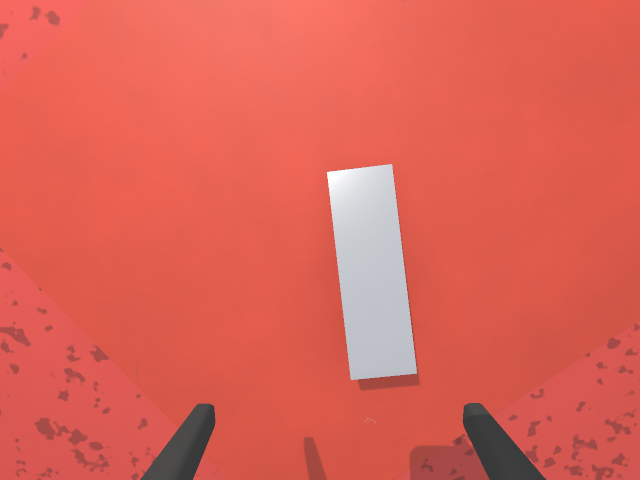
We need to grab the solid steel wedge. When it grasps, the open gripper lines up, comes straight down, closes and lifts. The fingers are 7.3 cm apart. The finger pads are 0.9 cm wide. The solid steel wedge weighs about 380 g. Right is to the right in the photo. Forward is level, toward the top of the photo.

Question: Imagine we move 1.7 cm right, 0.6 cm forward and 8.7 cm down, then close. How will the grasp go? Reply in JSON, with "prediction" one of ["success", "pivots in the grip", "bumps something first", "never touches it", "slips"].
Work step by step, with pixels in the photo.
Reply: Open fingertips: [295, 295] and [439, 294]
Their height above the table: 1.2 cm
Way in: clear.
The fingers overlap it by 0.7 cm from their tips.
Width at the pads: 3.3 cm
Once gripped, the pads press on it about 5° from head-on.
Weight: about 380 g
Center of mass: [372, 293], 0.1 cm horizontally from the middle of where it's gripped
The pads can hold that.
Answer: {"prediction": "success"}
